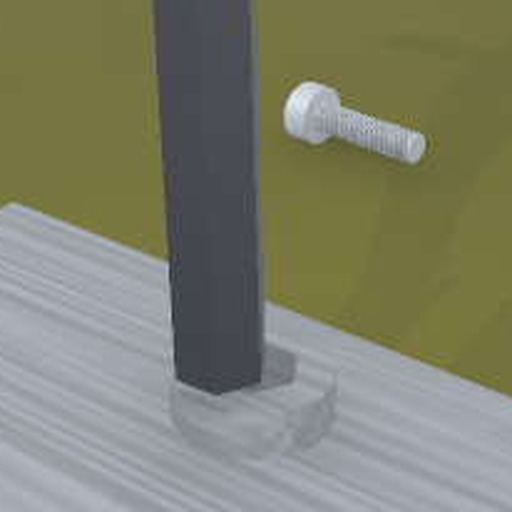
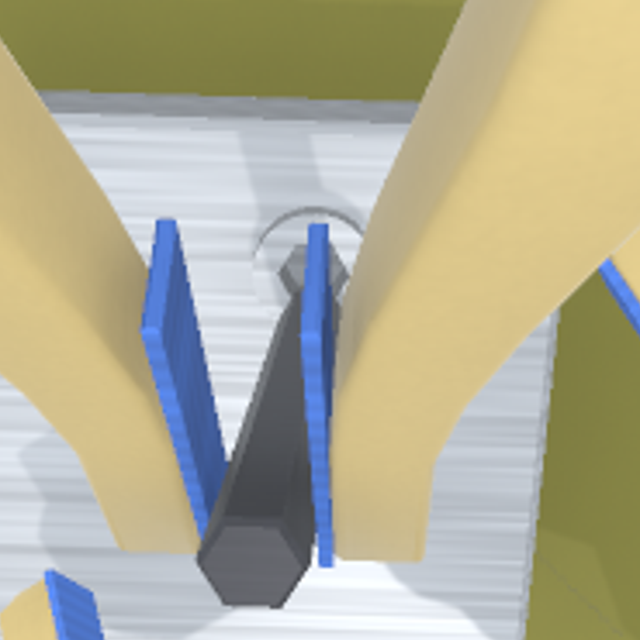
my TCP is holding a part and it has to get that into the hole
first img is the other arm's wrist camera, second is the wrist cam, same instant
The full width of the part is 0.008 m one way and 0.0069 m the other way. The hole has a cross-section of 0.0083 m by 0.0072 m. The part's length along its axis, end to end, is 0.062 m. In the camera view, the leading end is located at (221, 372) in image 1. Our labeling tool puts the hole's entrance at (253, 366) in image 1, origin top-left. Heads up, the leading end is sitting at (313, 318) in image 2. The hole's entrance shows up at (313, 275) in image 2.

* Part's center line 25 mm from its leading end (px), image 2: (296, 389)

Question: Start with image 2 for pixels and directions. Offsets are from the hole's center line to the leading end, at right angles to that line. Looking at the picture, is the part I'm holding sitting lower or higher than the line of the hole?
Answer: lower

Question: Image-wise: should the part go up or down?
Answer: Up
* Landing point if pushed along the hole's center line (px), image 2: (314, 314)
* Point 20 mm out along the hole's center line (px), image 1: (257, 149)

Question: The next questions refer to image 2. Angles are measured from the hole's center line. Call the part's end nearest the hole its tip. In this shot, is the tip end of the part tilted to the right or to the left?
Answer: It's tilted to the right.

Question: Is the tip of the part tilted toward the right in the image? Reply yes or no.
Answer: yes
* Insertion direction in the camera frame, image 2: [0.01, -0.37, 0.93]
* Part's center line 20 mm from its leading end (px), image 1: (211, 144)
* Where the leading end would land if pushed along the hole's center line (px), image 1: (221, 391)
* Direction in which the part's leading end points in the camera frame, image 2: [0.07, -0.37, 0.93]
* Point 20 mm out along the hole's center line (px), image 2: (310, 323)
